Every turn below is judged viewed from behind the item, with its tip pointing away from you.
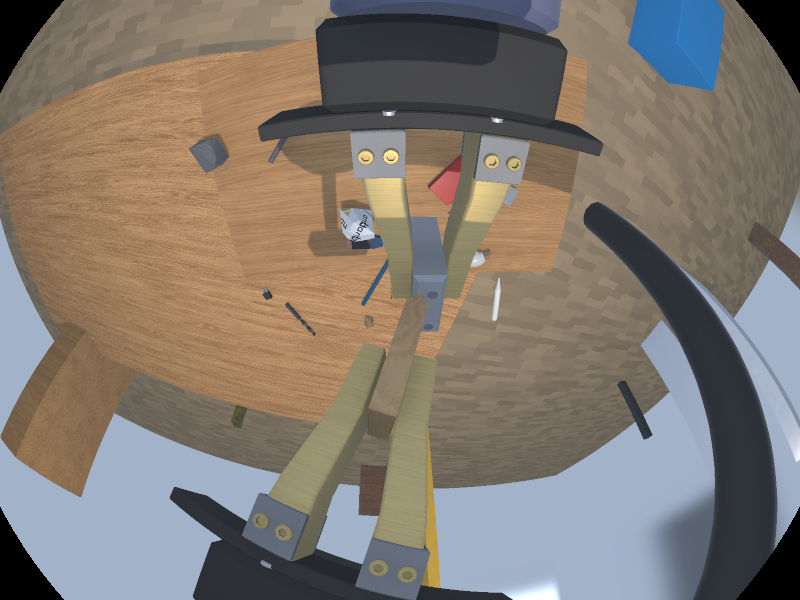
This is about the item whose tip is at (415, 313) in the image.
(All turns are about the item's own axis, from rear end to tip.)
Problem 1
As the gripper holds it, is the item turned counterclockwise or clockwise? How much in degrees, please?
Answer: Clockwise, 7°

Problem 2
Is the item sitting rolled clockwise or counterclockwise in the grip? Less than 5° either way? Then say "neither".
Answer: Clockwise

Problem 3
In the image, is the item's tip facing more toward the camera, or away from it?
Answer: Away
